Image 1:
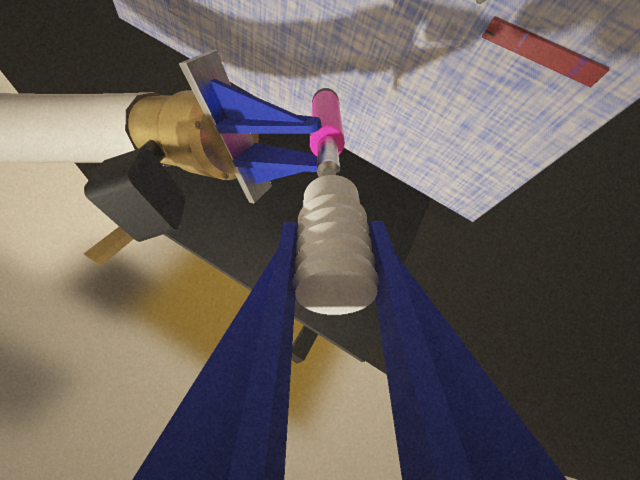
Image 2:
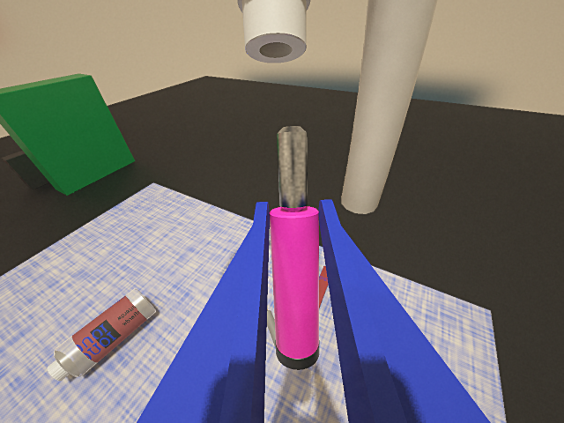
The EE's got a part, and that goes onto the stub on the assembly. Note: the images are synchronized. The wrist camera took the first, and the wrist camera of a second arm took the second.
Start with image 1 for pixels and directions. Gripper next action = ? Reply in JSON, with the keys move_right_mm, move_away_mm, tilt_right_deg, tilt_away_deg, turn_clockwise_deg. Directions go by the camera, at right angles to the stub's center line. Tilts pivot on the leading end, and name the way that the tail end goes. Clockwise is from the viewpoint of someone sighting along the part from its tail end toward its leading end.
{"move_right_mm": -0.5, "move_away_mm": 4.6, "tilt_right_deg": 0, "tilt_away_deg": 0, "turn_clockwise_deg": 0}
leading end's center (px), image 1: [331, 198]
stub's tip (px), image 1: [328, 173]
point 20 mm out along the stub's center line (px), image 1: [329, 201]
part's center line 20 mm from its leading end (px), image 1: [333, 237]
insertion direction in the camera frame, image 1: [0.00, -0.72, 0.70]
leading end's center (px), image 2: [275, 50]
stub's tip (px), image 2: [291, 127]
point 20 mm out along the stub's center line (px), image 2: [289, 62]
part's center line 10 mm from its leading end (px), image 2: [274, 14]
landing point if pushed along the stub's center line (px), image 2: [278, 128]
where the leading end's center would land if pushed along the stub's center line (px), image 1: [329, 164]
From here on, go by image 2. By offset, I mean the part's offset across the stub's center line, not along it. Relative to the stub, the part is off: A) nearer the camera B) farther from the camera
B
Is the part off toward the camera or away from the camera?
away from the camera
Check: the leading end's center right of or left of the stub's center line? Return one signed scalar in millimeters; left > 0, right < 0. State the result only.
4
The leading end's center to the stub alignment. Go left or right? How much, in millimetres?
right, 4 mm
